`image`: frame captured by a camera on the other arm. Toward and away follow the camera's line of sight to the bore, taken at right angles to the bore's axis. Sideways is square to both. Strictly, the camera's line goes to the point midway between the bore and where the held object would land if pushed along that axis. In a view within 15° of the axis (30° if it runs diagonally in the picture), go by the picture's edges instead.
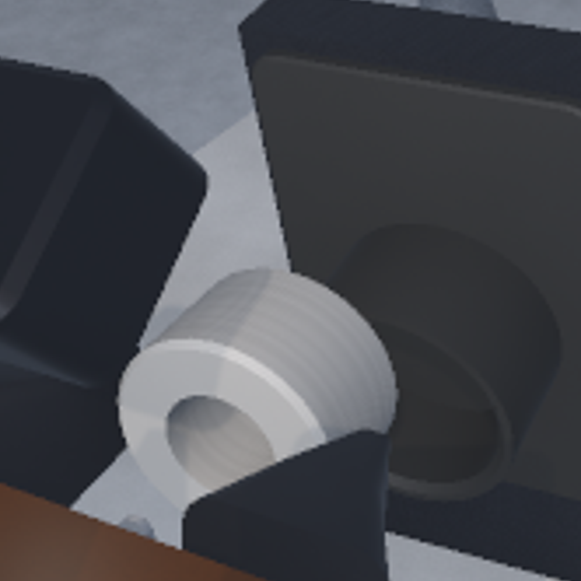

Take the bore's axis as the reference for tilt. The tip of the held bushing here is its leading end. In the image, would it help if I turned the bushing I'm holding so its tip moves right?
No
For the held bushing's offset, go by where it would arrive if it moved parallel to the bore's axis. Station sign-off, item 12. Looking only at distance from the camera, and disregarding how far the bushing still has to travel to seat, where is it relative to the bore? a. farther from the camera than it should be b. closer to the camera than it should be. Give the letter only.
b
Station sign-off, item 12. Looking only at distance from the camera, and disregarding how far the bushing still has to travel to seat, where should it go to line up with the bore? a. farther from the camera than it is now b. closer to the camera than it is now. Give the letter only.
a
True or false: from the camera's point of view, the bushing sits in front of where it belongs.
True
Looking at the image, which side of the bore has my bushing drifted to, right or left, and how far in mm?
Left, 18.7 mm
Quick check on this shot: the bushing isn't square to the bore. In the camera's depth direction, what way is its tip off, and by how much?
Away from the camera, 9°
